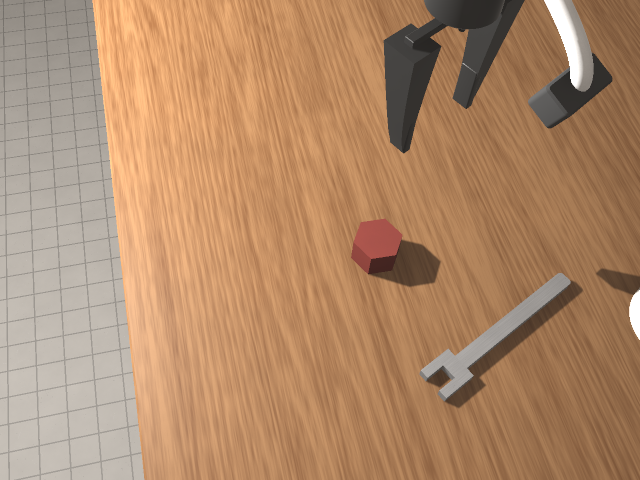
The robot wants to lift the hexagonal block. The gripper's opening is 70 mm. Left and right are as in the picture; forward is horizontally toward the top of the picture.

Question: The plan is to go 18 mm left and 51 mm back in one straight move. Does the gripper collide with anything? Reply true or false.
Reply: false
